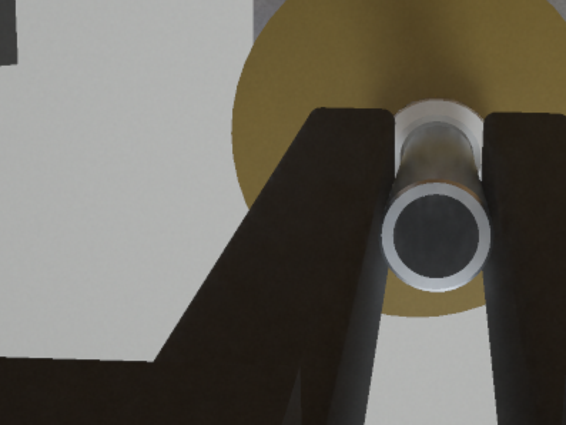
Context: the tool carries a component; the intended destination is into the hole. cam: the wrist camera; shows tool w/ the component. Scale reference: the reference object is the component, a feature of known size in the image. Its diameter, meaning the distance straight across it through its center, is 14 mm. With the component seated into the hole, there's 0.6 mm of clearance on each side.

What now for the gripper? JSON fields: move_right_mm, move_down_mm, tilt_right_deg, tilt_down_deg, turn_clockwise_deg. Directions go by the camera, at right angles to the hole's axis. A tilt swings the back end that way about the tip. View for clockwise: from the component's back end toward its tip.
{"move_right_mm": -0.3, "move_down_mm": 0.0, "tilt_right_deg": 0, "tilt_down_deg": 0, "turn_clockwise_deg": 0}
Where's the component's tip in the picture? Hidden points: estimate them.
x=438, y=160
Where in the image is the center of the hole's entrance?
x=436, y=159
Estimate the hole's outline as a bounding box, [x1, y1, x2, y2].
[399, 122, 473, 195]
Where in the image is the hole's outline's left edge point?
x=399, y=159
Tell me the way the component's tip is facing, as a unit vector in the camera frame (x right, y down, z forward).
[0.02, -0.15, 0.99]
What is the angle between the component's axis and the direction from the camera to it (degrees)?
7
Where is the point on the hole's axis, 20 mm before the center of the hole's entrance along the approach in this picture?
x=436, y=173
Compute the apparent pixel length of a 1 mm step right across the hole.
4.9
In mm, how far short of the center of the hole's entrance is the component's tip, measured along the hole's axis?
Hard to tell from nearly end-on: probably 0 to 14 mm. A look from the side would help.
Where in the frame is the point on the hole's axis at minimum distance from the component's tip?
x=436, y=160
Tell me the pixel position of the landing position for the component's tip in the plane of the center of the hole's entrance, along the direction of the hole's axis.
x=438, y=159
